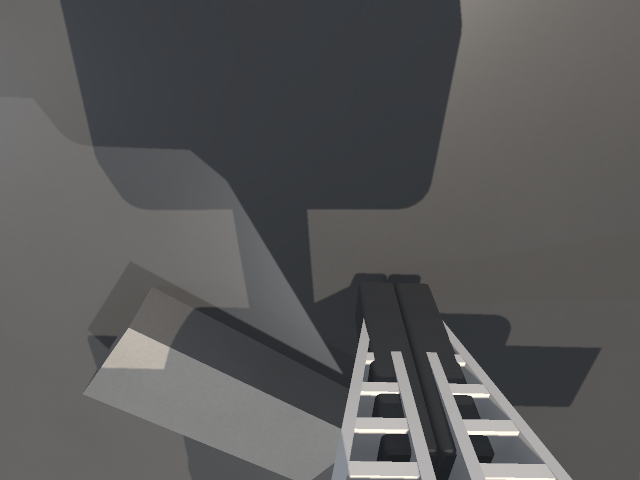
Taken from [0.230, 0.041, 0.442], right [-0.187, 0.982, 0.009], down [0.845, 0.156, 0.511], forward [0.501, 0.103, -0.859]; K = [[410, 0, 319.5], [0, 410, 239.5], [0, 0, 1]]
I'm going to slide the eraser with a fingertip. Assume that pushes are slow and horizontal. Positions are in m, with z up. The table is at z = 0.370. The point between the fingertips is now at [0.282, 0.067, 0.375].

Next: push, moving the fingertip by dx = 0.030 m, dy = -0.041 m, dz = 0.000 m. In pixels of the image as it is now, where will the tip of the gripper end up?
[191, 373]

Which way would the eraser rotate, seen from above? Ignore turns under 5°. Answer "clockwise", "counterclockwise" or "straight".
counterclockwise
